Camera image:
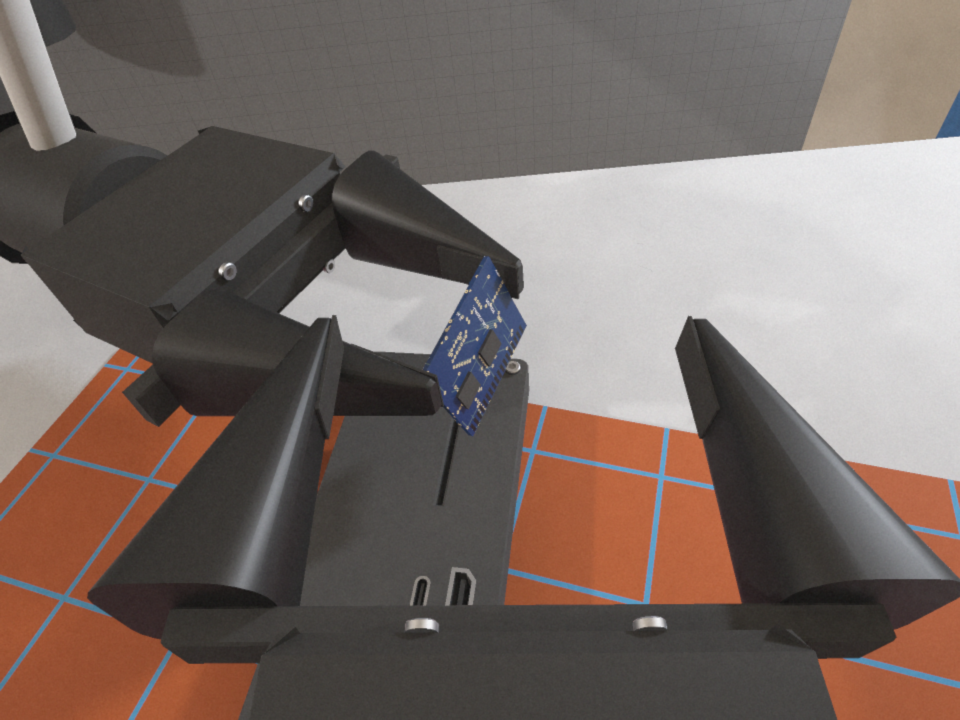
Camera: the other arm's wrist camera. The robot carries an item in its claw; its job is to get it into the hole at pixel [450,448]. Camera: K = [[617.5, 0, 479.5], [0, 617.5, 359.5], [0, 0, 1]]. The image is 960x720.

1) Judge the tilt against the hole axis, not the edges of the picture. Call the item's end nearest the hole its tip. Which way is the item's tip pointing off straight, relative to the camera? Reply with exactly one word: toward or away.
away
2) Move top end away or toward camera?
away
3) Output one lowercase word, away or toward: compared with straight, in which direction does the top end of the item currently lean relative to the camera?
toward
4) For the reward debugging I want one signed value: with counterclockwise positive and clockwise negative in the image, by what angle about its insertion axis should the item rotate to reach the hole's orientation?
21°
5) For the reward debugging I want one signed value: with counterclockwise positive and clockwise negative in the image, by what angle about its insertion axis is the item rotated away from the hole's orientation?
-21°
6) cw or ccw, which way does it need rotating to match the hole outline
ccw
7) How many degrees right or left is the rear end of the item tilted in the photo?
18° left.
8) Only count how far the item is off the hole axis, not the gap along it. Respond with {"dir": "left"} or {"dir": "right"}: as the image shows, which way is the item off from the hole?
{"dir": "right"}
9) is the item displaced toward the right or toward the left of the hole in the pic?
toward the right
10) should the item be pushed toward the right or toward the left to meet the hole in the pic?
toward the left
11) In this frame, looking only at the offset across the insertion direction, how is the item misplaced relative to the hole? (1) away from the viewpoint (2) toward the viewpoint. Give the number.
1
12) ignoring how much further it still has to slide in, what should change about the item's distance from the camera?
make it closer
